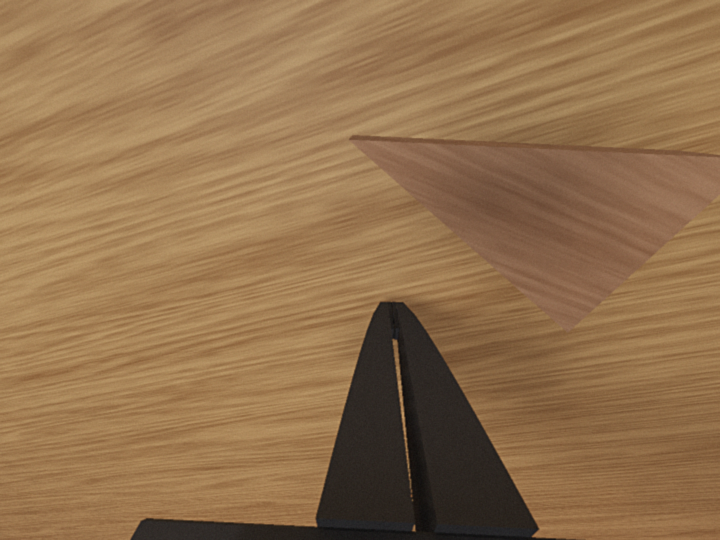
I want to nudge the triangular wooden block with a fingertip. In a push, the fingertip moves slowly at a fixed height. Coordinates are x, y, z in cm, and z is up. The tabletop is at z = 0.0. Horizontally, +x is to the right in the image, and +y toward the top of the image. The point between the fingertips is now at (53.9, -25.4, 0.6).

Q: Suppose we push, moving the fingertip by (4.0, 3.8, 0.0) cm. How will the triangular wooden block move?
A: It slides along with almost no turn.

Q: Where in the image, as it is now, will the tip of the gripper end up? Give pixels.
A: (513, 222)

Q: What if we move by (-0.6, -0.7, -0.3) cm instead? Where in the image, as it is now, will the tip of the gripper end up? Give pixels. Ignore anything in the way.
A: (375, 314)

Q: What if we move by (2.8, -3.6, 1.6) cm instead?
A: (452, 393)
